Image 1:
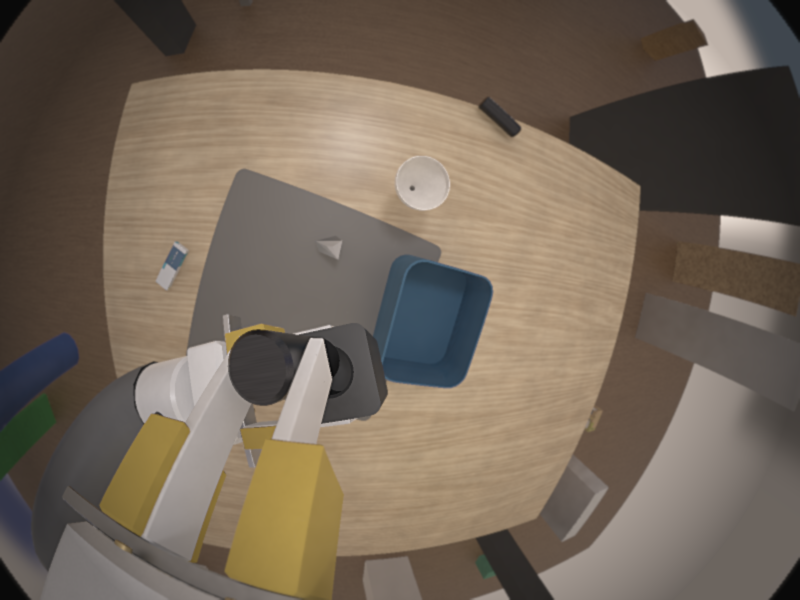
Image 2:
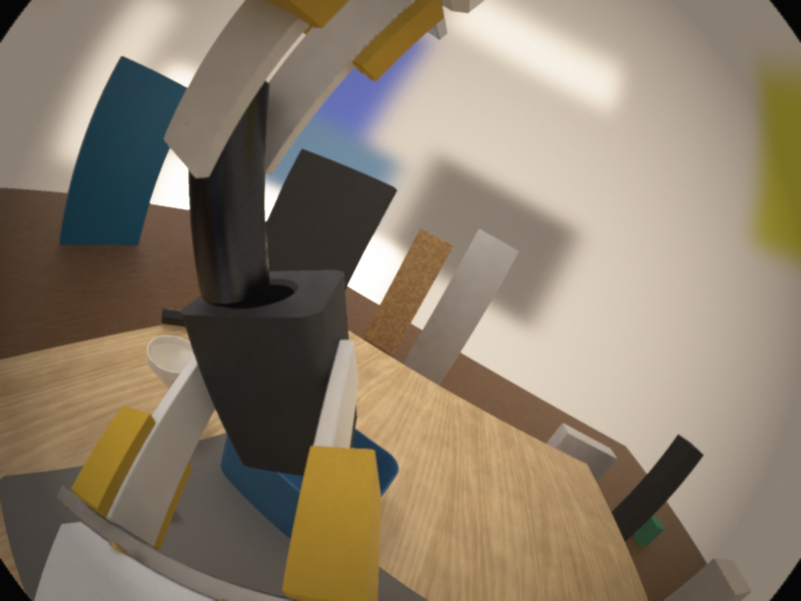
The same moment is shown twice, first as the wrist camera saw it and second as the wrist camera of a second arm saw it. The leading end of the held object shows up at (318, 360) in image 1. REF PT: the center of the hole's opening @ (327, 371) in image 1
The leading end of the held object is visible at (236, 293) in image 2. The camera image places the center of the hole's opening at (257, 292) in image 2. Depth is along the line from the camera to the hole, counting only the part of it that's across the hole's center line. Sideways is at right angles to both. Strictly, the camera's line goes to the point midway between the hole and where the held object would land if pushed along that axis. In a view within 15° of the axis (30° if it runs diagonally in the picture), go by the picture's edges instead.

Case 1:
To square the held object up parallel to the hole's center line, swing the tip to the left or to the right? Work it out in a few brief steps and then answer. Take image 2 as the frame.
Tip at (236, 293)
50 mm back along its center line: (226, 148)
If it were straight, that would be at (220, 150)
The difference has a component of 6.3 px to the right
At about 2.96 px/mm, that's 6.3 / 2.96 = 2.1 mm
Its tail end leans asin(2.1 / 50) = 2° that way, so its tip points to the left
So: Right
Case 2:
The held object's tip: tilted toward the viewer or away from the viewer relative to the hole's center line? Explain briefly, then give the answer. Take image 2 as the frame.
If it were straight, the held object would be seen about 73° from end-on
It's seen about 70° from end-on
Its tail end leans 73 - 70 = 3° toward the viewer, so its tip points away from the viewer
So: Away
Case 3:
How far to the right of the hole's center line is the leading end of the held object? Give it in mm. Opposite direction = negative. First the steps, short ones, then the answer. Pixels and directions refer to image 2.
Tip at (236, 293), hole at (257, 292)
Gap along the axis ≈ 0.8 mm
Pushed straight in, it lands at (236, 295)
Its miss has a component of 21.7 px to the left
Scale that way ≈ 2.69 px/mm
Offset = 21.7 / 2.69 = 8.1 mm
So: -8.1
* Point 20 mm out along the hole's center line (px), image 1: (316, 372)
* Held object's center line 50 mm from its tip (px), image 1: (282, 365)
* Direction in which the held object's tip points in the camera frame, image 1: [0.02, 0.16, 0.99]
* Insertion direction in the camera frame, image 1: [0.01, 0.22, 0.98]
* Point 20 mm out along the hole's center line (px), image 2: (249, 236)
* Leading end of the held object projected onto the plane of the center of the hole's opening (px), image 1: (318, 360)
